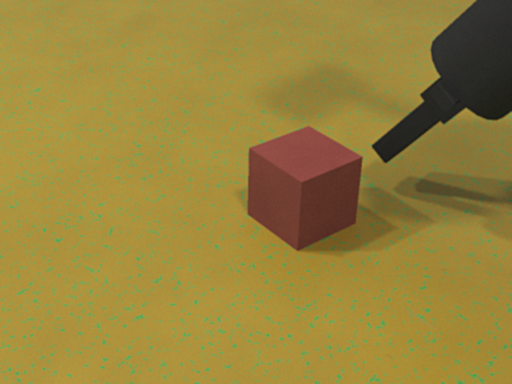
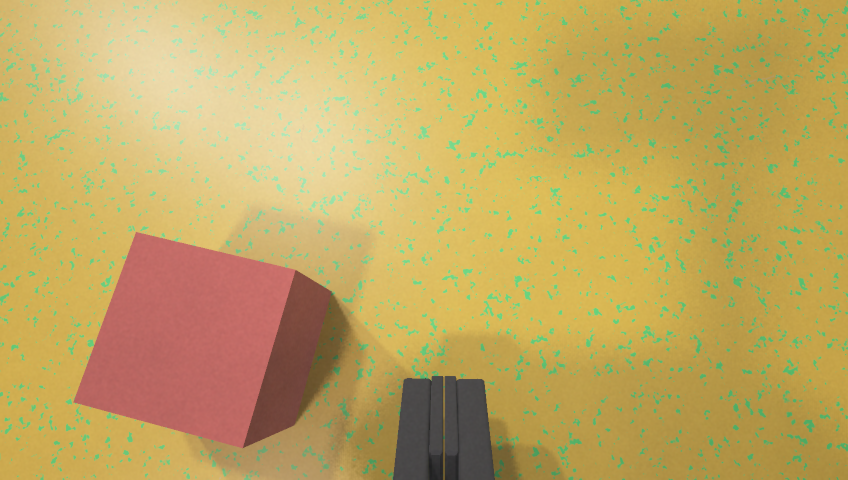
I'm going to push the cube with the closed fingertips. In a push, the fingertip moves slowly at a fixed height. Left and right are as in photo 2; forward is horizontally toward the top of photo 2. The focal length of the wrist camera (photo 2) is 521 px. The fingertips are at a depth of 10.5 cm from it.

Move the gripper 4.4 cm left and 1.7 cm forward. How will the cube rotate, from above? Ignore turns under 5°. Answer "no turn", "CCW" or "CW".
CCW

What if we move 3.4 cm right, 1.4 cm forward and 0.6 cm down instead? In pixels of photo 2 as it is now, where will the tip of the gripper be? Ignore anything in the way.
(599, 328)

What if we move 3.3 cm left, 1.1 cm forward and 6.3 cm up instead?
(81, 317)

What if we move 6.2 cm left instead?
(145, 393)
